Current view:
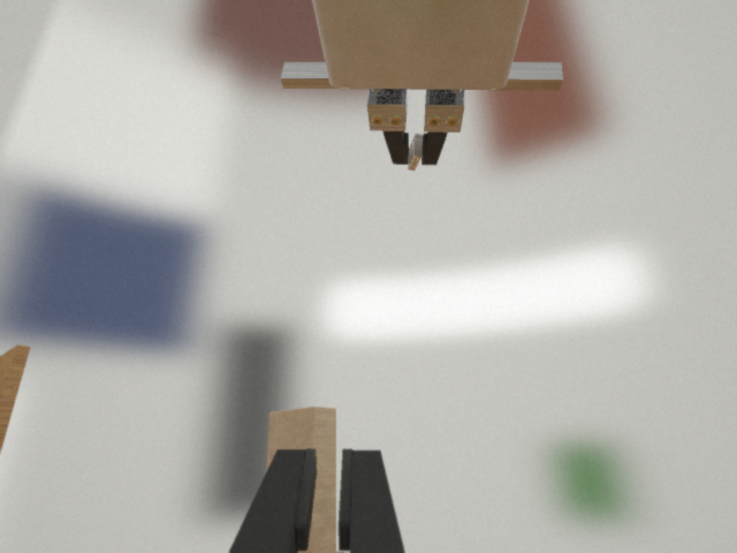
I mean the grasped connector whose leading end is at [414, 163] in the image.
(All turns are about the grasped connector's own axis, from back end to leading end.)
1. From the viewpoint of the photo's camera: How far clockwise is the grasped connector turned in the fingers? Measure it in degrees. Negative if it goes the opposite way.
16

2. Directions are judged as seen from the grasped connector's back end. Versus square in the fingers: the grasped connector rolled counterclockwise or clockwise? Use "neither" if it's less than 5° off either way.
Counterclockwise

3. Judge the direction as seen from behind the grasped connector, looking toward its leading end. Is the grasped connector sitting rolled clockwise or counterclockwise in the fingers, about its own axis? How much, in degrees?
Counterclockwise, 16°

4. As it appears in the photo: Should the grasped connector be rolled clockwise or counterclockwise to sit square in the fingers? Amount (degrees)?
Counterclockwise, 16°
